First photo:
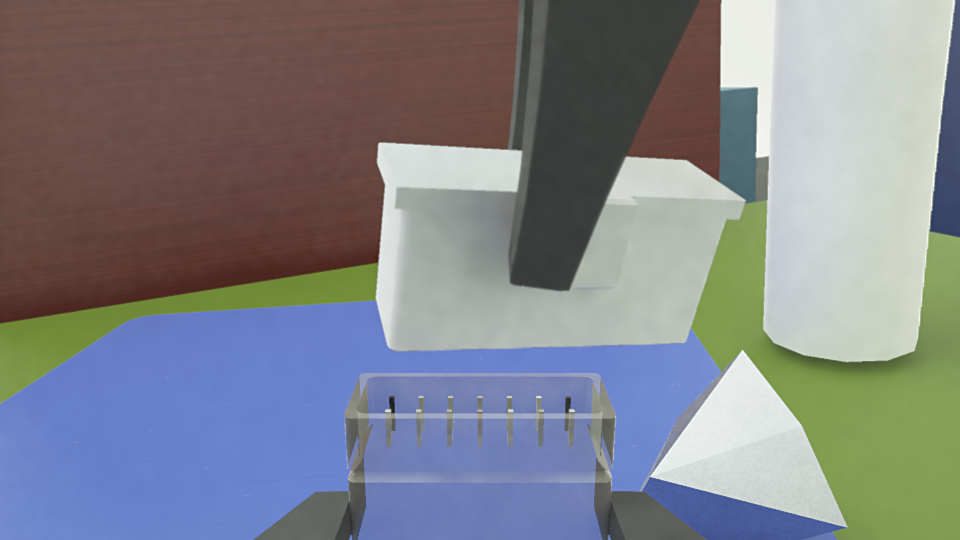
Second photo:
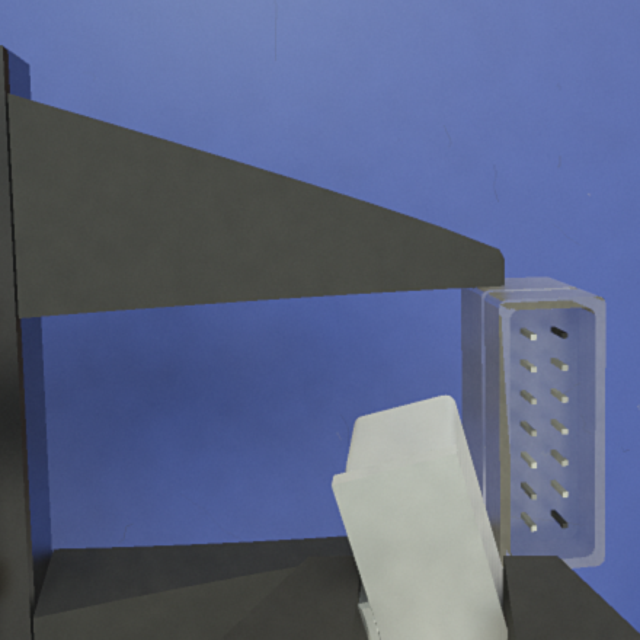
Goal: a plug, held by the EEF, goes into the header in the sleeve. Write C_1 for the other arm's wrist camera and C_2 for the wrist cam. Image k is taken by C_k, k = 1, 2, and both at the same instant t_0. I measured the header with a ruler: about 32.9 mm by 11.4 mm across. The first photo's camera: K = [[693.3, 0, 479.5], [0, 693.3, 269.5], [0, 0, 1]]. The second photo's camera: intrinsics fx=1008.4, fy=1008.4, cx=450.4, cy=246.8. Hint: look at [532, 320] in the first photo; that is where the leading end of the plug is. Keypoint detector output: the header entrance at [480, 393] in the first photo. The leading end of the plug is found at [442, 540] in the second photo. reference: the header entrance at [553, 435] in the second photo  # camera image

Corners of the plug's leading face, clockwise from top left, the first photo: [374, 295], [643, 294], [689, 345], [388, 353]
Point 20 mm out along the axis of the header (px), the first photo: [480, 255]
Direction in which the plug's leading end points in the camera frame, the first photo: [-0.14, 0.88, 0.45]
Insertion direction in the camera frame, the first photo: [0.00, 0.96, 0.28]
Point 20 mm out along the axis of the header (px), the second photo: [609, 484]
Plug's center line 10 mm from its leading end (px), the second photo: [443, 592]
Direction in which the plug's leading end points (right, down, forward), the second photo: [-0.02, -0.23, 0.97]
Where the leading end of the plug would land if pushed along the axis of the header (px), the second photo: [414, 489]
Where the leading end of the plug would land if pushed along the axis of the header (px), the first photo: [528, 464]

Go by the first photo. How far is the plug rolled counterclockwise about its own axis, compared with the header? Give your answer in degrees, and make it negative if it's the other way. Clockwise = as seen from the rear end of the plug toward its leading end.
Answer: 15.4

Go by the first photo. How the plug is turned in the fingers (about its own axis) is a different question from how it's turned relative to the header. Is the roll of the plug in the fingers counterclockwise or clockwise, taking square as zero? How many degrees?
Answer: 15.4° counterclockwise

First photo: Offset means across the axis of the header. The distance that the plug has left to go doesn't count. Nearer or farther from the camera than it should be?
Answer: nearer

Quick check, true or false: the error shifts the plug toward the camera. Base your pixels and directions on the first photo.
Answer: True

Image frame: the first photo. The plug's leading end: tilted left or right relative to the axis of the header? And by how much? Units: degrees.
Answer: 8.4° left

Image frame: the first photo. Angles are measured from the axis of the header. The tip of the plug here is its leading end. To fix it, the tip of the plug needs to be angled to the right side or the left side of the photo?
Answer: It needs to be angled to the right side.

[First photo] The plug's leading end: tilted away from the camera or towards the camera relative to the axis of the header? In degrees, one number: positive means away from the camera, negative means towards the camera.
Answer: 10.7

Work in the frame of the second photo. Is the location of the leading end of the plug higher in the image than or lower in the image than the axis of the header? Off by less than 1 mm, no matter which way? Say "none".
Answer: Lower

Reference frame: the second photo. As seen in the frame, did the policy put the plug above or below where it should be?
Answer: Below
